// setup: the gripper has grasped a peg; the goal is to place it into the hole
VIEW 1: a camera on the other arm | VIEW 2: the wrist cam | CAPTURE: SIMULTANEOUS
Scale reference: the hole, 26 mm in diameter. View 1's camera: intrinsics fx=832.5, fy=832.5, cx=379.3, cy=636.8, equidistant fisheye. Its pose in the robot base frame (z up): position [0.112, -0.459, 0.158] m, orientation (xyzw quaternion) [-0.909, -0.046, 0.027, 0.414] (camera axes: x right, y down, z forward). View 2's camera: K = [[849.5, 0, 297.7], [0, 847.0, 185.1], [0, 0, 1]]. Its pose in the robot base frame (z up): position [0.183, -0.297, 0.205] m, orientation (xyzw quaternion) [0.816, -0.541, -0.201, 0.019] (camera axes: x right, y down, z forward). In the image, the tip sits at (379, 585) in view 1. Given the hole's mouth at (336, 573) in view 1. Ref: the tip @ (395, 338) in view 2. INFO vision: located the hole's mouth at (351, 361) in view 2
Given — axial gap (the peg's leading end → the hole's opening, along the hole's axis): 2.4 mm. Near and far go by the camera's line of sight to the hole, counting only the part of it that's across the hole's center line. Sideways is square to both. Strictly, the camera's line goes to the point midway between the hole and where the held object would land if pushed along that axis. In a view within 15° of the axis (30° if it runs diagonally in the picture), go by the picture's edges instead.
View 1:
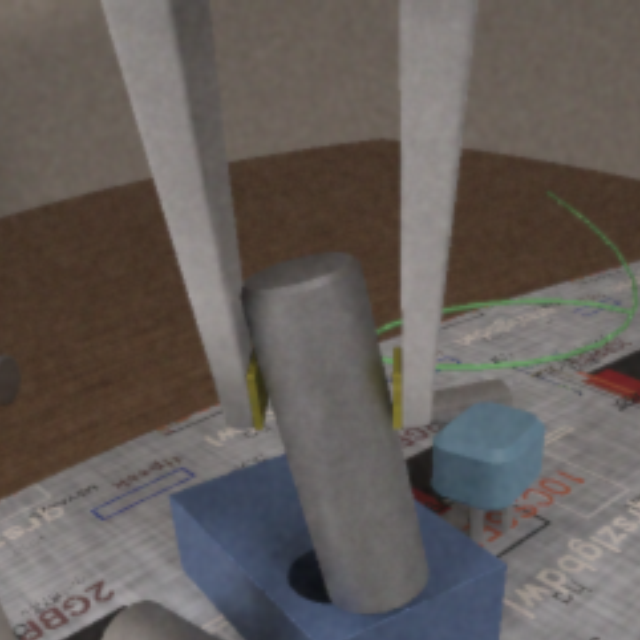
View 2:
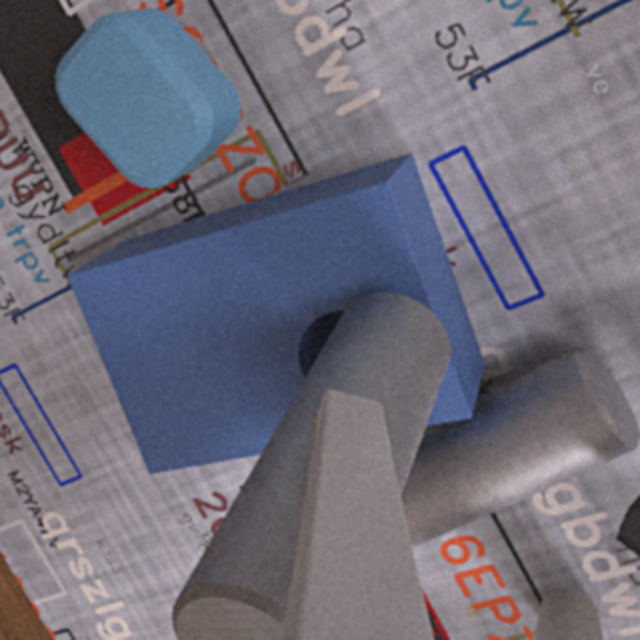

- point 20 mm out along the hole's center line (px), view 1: (333, 508)
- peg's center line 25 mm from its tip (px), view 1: (357, 501)
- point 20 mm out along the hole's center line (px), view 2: (327, 403)
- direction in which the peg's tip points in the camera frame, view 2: [0.36, -0.41, 0.84]
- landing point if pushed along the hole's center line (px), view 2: (397, 333)
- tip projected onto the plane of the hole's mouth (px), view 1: (379, 592)
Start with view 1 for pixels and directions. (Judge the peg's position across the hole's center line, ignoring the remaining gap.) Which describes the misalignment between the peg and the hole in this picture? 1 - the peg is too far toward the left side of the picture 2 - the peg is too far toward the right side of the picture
2
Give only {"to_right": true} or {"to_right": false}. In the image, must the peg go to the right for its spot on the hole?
{"to_right": false}
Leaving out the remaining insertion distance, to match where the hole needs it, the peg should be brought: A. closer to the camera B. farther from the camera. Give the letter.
B
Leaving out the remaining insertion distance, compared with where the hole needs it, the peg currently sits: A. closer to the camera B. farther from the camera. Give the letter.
A
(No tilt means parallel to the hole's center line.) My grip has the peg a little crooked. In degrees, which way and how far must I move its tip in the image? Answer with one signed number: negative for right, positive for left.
11.0°
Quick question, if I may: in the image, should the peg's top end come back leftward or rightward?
It should come back 11.0° rightward.
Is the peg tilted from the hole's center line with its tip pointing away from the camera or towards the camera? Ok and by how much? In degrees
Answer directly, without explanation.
1.2 deg towards
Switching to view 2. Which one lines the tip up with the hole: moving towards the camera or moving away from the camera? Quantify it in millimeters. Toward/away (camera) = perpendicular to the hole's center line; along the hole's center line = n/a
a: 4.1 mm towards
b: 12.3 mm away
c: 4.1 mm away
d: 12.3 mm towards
b
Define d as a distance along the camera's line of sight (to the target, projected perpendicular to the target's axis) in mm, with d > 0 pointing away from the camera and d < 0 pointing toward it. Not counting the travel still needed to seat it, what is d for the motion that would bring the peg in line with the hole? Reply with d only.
12.3
